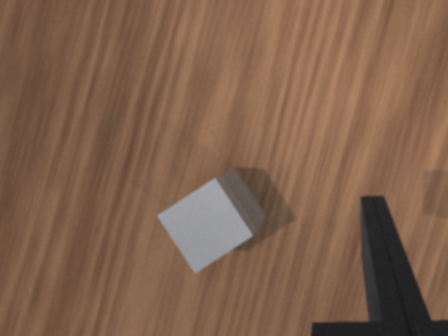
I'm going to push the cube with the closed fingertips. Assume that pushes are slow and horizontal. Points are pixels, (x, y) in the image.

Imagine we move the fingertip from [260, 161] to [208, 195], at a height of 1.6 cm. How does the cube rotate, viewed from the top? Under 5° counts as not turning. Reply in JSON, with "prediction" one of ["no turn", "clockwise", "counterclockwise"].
{"prediction": "counterclockwise"}
